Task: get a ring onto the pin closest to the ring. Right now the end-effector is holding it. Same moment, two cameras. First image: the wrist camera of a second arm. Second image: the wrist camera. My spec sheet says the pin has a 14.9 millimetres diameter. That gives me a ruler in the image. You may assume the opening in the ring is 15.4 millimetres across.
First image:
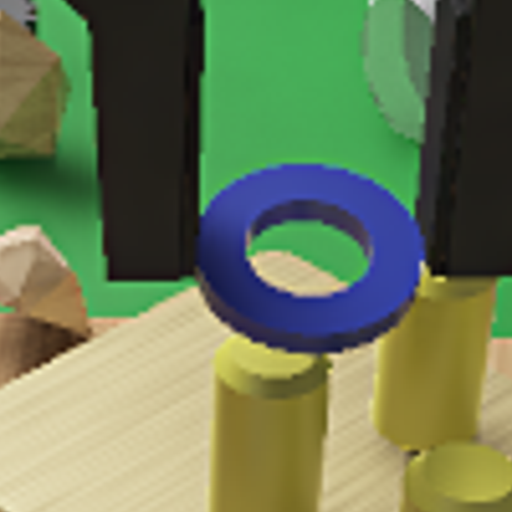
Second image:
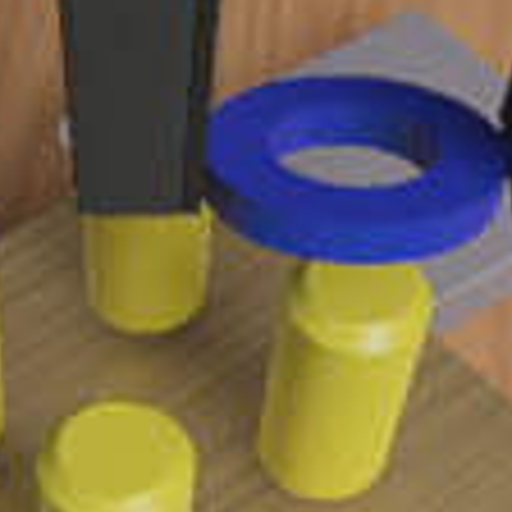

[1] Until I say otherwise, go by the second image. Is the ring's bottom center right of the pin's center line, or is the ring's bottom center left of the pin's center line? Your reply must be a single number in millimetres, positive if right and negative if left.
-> -3.3
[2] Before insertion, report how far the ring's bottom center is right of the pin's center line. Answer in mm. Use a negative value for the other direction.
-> -3.3
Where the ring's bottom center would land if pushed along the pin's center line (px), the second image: (327,281)
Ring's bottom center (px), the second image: (347,185)
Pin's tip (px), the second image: (361,282)
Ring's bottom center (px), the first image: (305,268)
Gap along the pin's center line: 12.6 mm
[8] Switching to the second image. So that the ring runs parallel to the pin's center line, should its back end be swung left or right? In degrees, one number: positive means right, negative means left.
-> 4
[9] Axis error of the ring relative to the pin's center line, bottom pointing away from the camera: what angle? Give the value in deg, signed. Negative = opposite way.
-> -15
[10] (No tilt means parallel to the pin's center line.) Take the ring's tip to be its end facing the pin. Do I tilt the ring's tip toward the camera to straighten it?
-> No.
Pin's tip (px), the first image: (273,350)
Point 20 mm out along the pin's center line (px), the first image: (280,218)
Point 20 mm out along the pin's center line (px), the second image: (399,124)
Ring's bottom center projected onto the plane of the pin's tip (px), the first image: (300,350)
